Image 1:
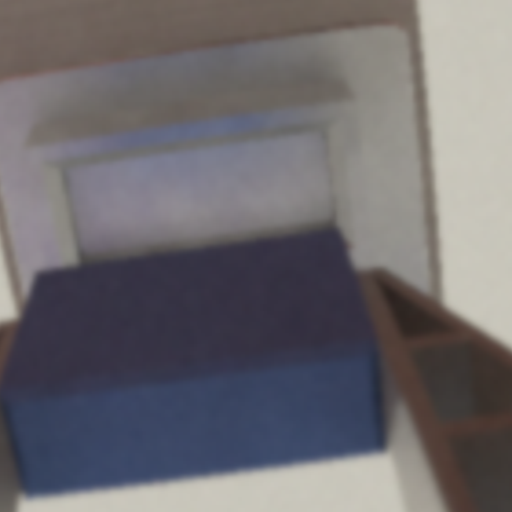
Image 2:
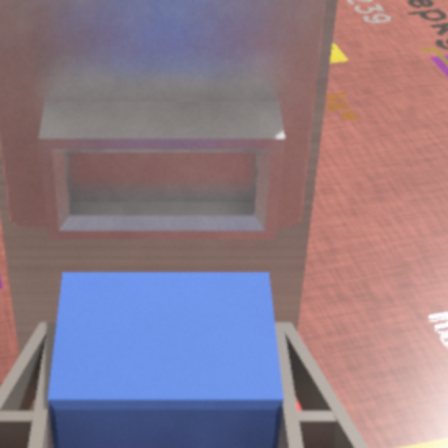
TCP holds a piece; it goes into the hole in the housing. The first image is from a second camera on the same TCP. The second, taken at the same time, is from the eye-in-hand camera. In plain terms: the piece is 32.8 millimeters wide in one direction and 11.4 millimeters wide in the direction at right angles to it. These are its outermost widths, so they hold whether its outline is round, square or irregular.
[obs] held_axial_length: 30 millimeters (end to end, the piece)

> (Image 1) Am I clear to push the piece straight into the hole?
Yes. It's lined up and straight, so push it straight in.
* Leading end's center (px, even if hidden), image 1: (195, 293)
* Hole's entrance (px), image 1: (200, 204)
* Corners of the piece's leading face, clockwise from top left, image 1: (47, 274), (331, 233), (340, 313), (64, 351)
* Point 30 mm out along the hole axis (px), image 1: (201, 293)
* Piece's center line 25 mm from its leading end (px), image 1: (194, 403)
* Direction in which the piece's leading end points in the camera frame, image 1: [0.00, -0.42, 0.91]
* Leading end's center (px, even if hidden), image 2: (165, 295)
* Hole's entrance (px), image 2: (161, 191)
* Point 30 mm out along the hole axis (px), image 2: (161, 297)
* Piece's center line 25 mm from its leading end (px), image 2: (165, 407)
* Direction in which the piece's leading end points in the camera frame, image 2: [0.00, -0.68, 0.73]
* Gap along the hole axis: 0.030 m
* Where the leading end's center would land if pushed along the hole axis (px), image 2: (165, 190)
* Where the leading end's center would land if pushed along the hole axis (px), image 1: (195, 206)
